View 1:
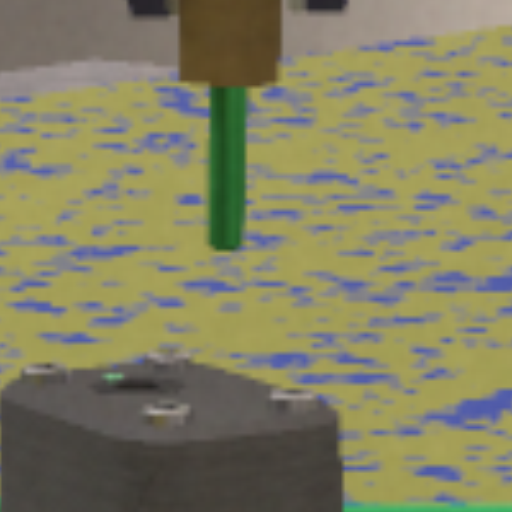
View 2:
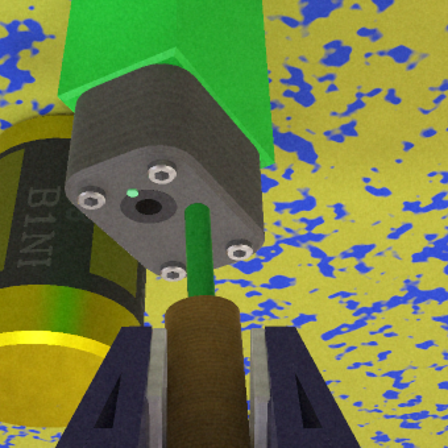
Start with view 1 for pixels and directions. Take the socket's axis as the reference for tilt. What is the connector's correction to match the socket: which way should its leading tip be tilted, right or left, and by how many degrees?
Right, 2.3 degrees
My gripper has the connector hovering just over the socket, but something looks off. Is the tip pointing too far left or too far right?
Too far left.
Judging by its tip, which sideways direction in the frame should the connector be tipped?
Right
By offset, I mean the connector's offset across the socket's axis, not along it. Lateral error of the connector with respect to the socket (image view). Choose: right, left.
Right
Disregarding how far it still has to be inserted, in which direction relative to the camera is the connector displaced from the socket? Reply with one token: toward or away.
away
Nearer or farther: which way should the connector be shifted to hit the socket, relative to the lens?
Nearer
